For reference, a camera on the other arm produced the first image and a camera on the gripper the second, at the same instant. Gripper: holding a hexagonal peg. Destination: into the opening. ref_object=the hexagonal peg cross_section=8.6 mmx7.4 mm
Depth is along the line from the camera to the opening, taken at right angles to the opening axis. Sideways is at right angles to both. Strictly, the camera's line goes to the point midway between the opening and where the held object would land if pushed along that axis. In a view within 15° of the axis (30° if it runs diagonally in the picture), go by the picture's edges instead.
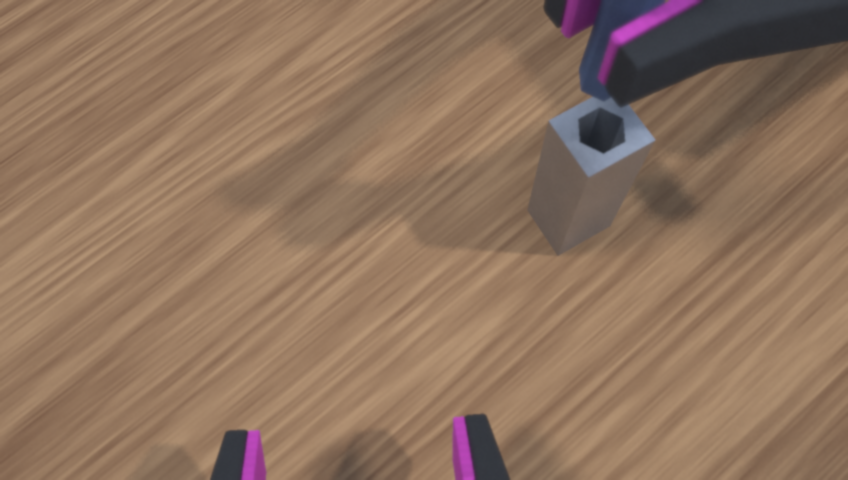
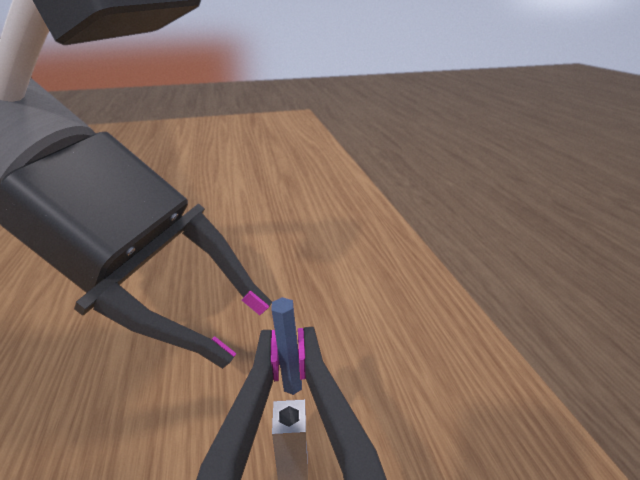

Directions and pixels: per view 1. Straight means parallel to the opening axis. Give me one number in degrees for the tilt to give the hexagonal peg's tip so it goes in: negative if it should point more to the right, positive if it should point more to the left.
-2°
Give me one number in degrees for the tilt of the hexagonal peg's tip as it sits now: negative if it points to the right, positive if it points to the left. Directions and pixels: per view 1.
+2°
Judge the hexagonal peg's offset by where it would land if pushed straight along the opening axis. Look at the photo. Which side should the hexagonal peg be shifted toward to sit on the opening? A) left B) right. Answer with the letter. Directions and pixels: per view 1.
B
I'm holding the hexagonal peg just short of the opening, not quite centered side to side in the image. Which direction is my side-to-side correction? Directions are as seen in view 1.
Rightward.
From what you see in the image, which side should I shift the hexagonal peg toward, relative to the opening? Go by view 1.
The right
